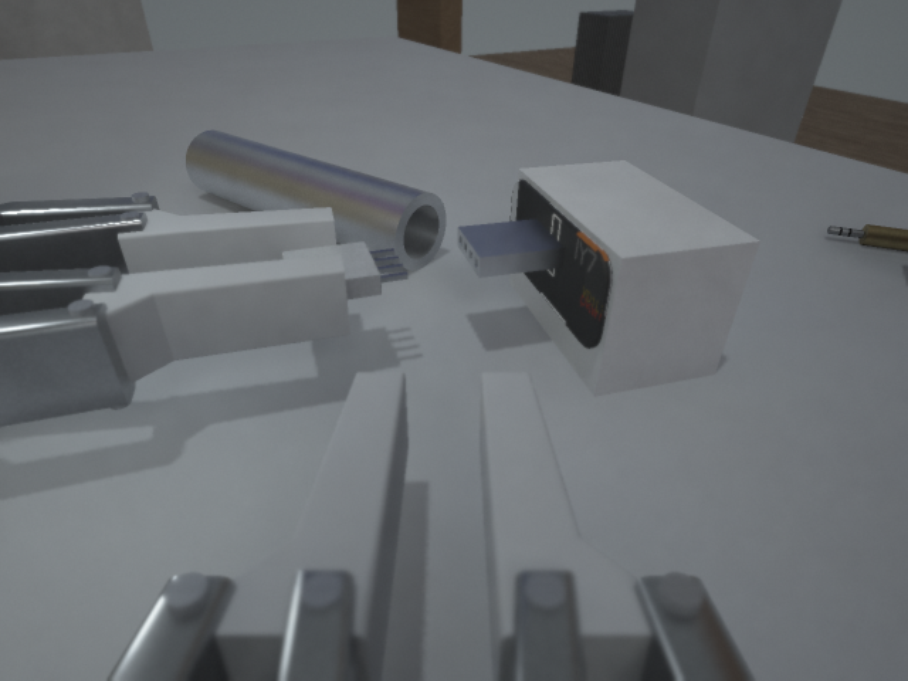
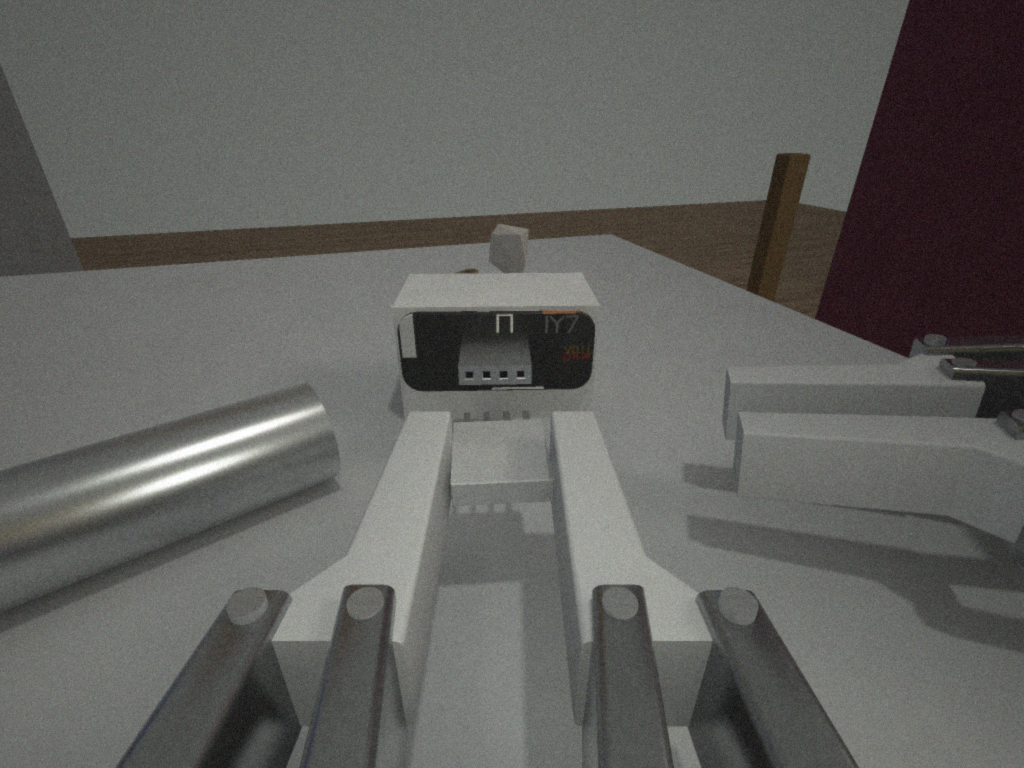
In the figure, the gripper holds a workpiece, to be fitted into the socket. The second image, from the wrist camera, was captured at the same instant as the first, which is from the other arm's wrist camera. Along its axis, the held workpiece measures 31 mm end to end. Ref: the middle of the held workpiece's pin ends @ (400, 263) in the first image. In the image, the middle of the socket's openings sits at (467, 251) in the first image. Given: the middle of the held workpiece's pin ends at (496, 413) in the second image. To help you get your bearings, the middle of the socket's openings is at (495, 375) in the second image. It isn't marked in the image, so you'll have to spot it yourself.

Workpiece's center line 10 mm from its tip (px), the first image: (365, 267)
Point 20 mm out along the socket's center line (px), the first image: (400, 258)
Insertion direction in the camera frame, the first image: [0.96, -0.14, 0.24]
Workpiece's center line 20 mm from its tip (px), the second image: (500, 460)
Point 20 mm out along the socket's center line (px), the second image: (495, 409)
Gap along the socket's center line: 20.0 mm
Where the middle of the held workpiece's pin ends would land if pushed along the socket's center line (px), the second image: (496, 378)
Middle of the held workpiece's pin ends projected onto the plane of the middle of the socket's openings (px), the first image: (468, 255)

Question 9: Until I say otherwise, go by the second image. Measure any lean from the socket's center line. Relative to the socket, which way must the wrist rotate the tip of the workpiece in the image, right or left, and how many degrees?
Right, 2 degrees

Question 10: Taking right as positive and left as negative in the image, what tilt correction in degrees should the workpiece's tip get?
2°

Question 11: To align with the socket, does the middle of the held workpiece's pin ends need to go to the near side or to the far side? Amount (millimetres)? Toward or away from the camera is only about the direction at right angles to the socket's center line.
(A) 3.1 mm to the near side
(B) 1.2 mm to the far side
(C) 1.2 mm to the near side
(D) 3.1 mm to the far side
C

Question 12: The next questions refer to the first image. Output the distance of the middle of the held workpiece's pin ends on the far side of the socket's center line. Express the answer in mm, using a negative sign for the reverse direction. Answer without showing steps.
+0.3
